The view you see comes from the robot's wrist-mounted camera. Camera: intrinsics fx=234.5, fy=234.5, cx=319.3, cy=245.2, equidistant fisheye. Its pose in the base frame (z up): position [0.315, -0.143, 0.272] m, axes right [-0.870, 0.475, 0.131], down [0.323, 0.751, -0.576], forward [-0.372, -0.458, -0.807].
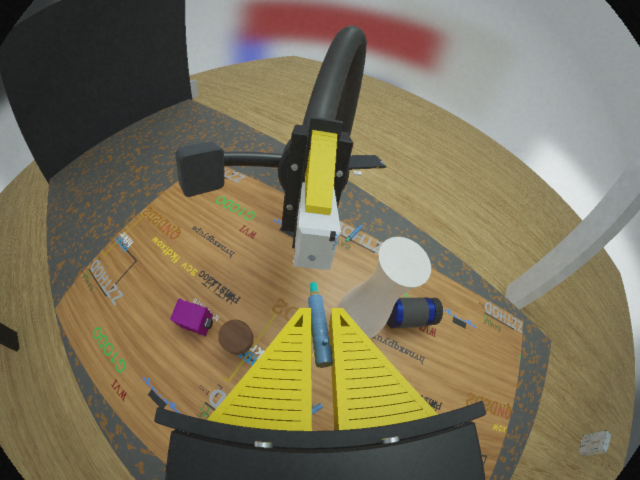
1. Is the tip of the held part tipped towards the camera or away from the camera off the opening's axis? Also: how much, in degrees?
0°
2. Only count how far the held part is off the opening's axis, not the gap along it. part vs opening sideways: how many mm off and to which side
0.9 mm, right
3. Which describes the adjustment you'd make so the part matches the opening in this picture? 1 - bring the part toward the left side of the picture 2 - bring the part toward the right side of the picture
1
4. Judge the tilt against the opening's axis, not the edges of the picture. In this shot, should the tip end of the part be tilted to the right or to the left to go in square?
It should be tilted to the right.
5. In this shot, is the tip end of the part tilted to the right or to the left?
It's tilted to the left.
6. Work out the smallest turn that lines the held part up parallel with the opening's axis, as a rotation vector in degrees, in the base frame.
[0, 2, -5]
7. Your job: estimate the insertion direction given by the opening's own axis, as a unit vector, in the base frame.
[-0.47, -0.85, -0.24]
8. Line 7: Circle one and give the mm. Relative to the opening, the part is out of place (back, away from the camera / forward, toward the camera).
Back, away from the camera, 1.6 mm
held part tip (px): (313, 284)
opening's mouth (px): (311, 257)
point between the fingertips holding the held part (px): (320, 317)
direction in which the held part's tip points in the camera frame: [-0.12, -0.65, 0.75]
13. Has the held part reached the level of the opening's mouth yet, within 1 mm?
no
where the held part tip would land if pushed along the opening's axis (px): (313, 260)
